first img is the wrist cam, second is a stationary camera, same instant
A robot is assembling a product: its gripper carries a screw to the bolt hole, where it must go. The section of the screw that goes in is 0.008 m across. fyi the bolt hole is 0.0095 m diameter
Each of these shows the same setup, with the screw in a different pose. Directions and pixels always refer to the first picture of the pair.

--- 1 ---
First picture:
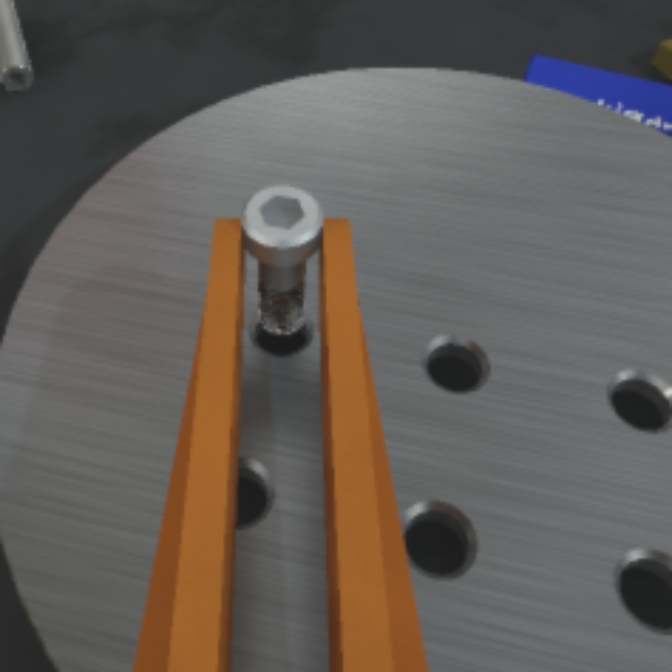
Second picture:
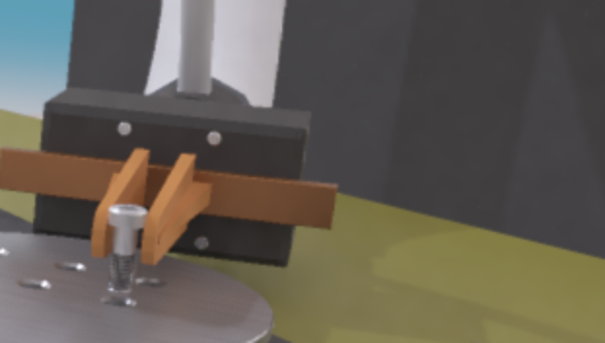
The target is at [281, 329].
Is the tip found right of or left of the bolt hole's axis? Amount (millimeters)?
0.0 mm
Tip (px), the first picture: [281, 316]

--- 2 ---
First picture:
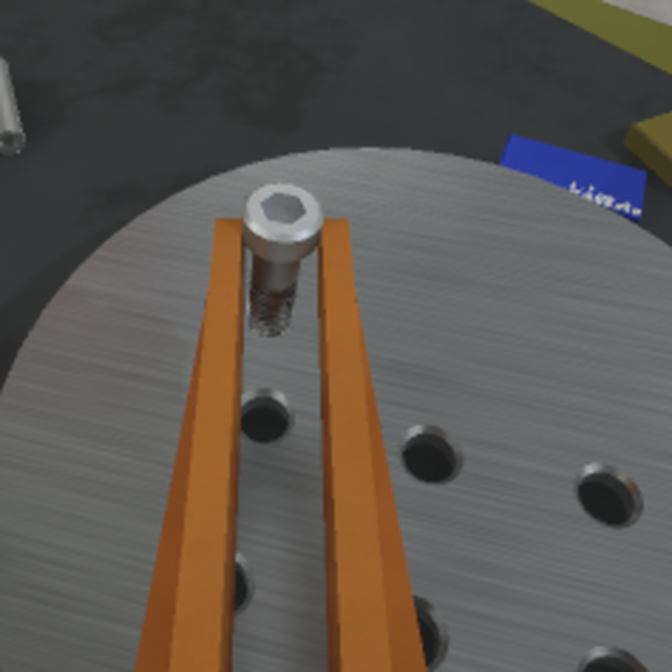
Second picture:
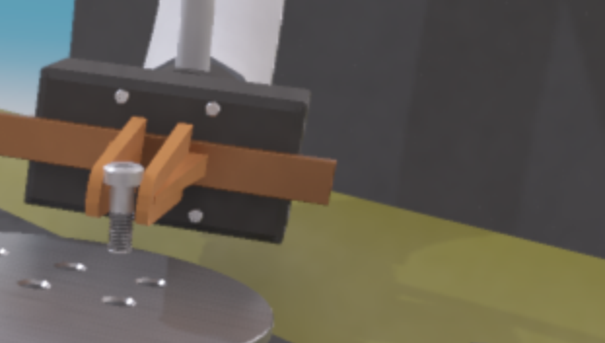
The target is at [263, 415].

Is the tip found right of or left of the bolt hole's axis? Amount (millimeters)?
Right, 0.2 mm
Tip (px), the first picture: [269, 320]

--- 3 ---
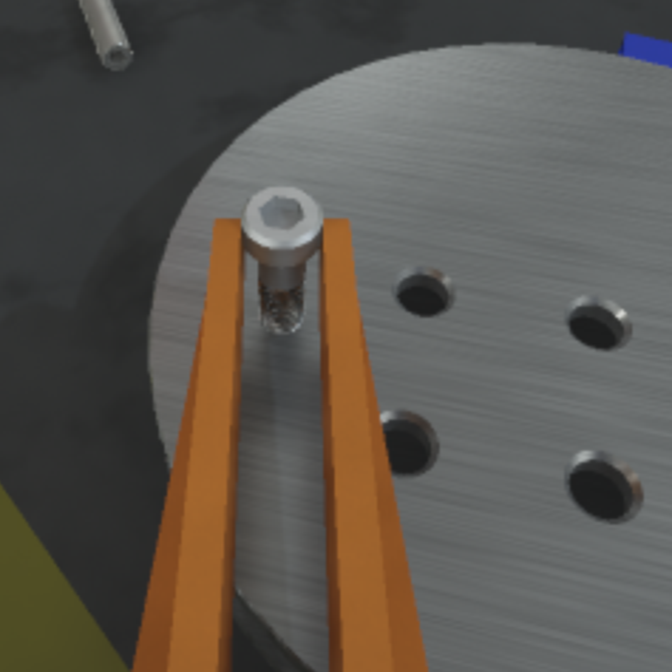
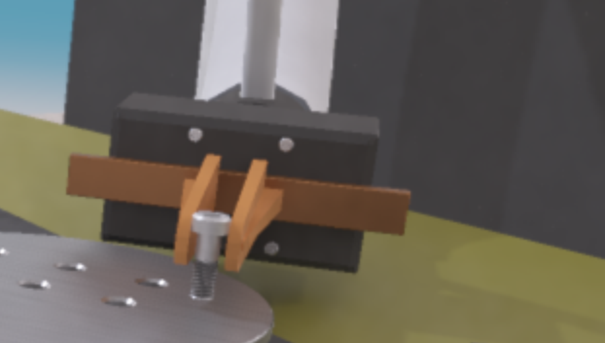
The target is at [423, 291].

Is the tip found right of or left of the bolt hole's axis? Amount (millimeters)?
Left, 24.5 mm
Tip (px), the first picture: [281, 316]

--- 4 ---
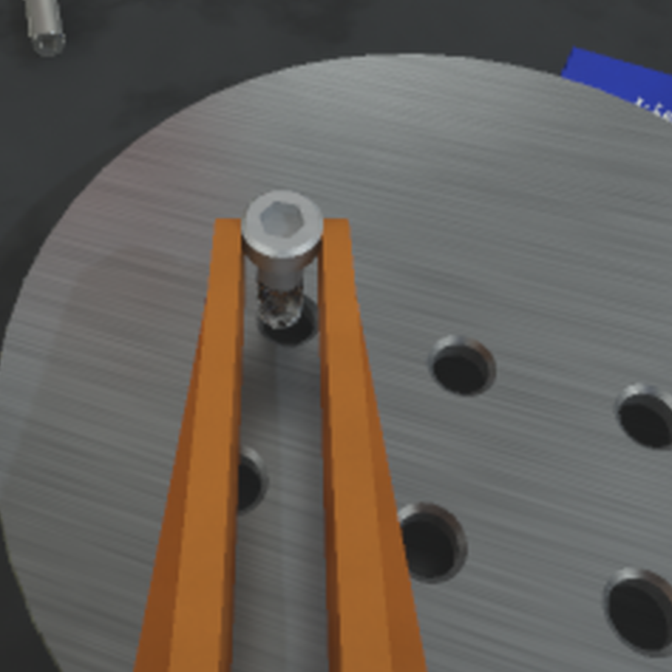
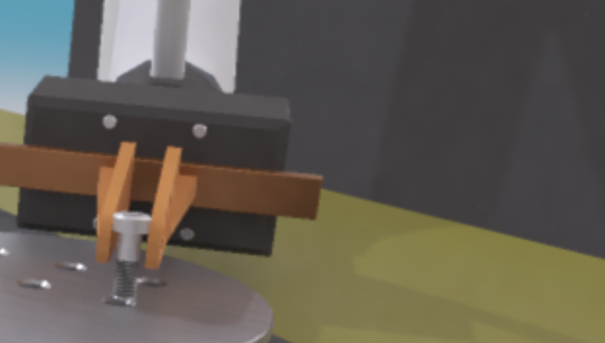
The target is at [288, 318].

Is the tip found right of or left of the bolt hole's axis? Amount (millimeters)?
Left, 1.7 mm
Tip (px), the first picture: [279, 309]
